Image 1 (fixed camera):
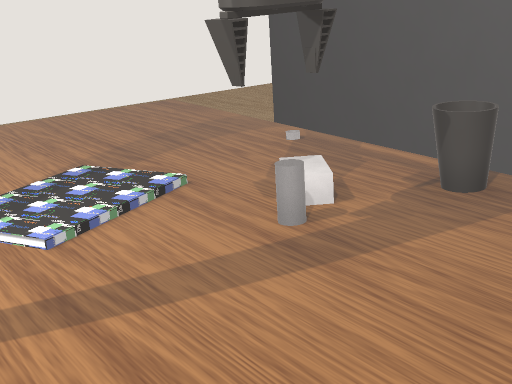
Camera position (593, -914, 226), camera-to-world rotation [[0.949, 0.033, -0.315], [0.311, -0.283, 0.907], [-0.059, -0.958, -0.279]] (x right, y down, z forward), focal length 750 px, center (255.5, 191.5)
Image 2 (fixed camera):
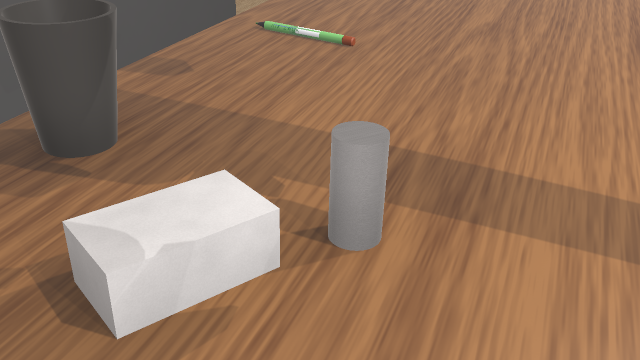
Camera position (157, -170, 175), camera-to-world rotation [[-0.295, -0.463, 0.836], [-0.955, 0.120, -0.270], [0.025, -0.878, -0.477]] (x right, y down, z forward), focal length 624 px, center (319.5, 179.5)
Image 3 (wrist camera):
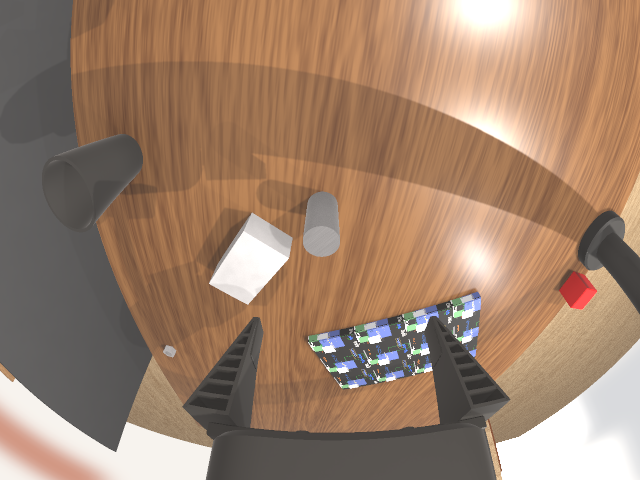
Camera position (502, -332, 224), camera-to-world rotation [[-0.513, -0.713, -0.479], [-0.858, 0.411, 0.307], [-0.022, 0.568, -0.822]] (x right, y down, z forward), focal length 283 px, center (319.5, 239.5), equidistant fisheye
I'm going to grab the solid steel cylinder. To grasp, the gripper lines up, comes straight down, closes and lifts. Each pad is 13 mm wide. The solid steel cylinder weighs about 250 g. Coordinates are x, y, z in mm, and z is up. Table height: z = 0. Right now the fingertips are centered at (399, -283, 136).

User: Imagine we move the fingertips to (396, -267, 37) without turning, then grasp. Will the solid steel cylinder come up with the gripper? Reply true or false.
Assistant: true

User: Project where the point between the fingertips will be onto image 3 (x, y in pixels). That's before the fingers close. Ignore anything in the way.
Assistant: (324, 234)

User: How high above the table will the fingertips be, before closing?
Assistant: 37 mm
